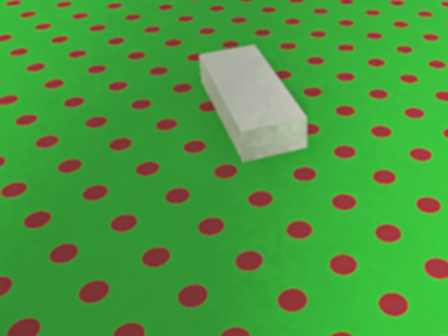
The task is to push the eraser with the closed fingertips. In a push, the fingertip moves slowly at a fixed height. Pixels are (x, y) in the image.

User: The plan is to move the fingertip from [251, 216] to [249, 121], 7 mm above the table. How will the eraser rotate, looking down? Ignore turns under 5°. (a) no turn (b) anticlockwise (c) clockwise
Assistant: a
